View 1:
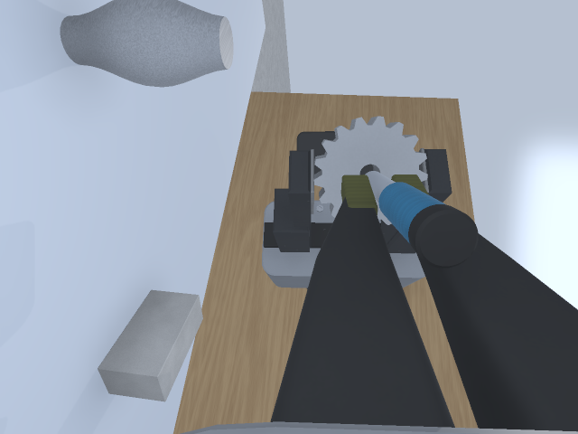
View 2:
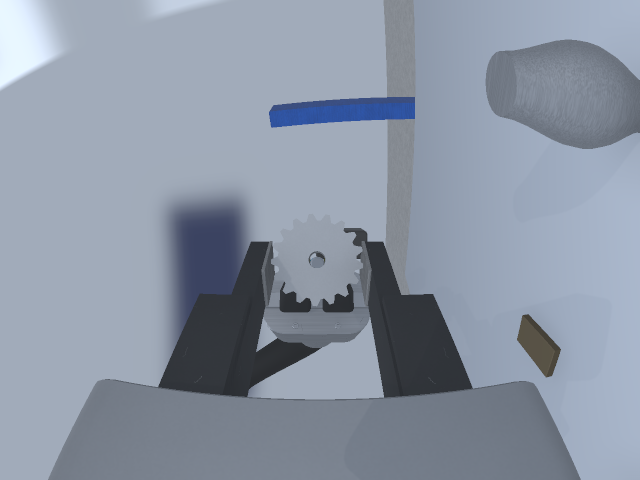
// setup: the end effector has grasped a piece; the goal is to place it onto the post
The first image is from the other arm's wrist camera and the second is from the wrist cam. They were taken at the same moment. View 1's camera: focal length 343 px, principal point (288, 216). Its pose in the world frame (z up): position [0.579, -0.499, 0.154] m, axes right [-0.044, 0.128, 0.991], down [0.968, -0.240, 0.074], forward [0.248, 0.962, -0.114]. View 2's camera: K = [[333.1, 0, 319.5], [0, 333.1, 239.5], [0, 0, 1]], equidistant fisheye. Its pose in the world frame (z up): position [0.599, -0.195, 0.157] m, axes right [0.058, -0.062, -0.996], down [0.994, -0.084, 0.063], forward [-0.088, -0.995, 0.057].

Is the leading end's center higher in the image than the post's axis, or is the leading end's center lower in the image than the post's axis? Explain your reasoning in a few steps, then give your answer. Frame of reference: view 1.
Leading end at (370, 174), post at (372, 180)
Gap along the axis ≈ 5.6 mm
Pushed straight on, it lands at (372, 176)
Its miss has a component of 4.5 px up in the image
Scale that way ≈ 2.71 px/mm
Offset = 4.5 / 2.71 = 1.7 mm
Answer: higher
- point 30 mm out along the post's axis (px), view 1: (360, 171)
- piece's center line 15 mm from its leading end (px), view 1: (364, 170)
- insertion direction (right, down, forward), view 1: [-0.05, 0.25, -0.97]
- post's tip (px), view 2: (317, 263)
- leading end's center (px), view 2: (317, 260)
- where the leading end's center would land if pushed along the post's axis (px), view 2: (317, 260)
